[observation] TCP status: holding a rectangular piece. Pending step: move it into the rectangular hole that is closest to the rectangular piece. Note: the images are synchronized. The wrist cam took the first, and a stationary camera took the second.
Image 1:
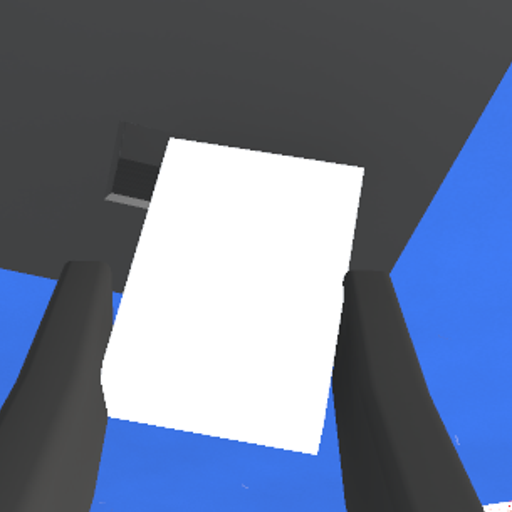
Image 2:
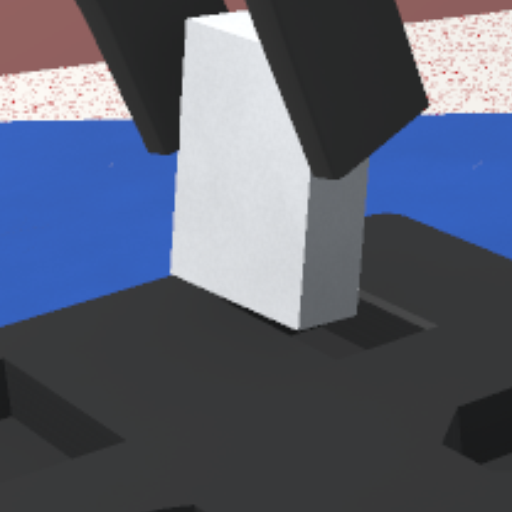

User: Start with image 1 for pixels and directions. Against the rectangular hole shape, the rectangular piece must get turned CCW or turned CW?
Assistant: CW

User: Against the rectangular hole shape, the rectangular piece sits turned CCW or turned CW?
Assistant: CCW

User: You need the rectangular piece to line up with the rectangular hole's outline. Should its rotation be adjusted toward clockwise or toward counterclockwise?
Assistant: It should be adjusted toward clockwise.

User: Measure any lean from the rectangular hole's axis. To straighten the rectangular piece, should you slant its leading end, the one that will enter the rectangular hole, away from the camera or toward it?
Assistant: away

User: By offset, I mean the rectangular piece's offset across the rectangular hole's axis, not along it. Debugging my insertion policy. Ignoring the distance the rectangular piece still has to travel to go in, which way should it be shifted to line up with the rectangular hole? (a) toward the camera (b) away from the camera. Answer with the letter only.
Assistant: b

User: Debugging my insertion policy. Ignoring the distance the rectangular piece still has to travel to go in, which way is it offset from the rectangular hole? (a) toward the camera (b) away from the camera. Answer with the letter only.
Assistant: a

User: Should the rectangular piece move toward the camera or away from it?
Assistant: away

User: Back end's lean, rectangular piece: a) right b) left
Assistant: b

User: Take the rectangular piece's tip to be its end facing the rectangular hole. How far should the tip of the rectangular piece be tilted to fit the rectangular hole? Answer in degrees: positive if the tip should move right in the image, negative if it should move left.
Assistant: -6°

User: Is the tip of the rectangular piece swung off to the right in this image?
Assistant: Yes.

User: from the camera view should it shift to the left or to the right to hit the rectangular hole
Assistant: to the left

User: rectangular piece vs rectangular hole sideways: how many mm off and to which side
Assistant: 7.8 mm, right

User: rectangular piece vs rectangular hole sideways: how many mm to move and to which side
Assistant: 7.8 mm, left
